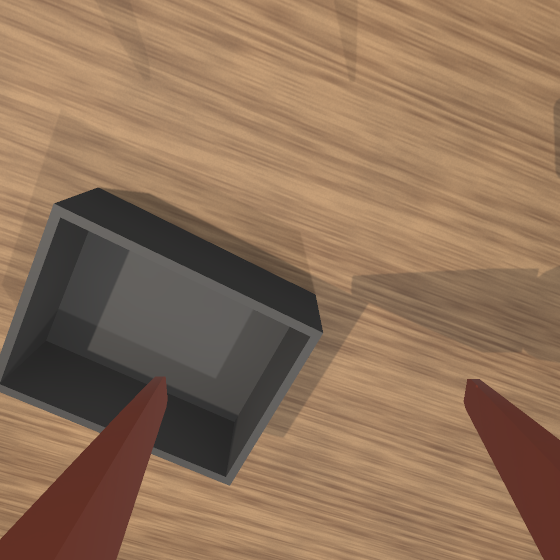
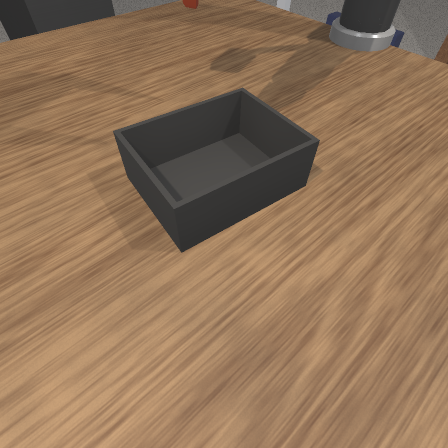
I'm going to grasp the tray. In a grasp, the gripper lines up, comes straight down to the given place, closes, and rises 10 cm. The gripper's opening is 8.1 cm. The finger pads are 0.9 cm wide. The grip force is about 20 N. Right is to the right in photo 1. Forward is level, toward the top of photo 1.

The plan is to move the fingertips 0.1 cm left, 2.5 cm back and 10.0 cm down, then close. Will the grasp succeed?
Yes.

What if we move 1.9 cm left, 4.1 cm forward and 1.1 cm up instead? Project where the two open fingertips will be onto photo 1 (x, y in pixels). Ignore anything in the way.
(53, 253) and (423, 255)

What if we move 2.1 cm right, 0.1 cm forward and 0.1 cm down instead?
(245, 382) and (543, 384)

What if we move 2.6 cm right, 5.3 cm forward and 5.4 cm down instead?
(267, 168) and (501, 169)
